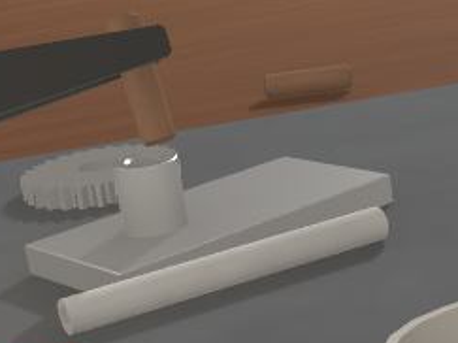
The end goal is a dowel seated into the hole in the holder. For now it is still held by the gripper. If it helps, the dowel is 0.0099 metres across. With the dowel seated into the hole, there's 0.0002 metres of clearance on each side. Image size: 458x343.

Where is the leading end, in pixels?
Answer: (160, 143)

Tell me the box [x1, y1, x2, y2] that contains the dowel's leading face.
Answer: [148, 139, 172, 146]

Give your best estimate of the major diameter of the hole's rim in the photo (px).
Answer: 36 px

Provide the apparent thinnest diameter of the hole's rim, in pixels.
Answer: 8 px

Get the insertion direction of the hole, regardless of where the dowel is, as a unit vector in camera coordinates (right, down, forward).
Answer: [0.13, 0.93, 0.34]

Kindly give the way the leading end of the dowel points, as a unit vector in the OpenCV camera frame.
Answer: [0.29, 0.95, 0.11]

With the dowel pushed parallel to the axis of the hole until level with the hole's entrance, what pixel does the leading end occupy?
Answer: (162, 156)

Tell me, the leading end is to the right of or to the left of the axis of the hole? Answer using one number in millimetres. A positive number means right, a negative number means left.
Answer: +5.2

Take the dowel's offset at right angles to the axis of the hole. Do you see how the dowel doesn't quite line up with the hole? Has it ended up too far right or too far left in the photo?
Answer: It's ended up too far right.

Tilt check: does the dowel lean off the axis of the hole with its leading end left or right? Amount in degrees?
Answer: right, 7.5 deg

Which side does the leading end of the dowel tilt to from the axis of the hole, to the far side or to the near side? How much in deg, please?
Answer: near side, 14.2 deg

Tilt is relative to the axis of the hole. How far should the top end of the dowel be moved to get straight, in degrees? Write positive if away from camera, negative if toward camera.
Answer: -14.2°

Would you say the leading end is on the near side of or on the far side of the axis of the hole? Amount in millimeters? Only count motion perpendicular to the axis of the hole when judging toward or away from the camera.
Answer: Unclear from this view: probably between 4.0 mm to the near side and 6.0 mm to the far side. I'd look again from closer, or from another side.

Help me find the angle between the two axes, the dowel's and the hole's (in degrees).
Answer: 16.1 deg
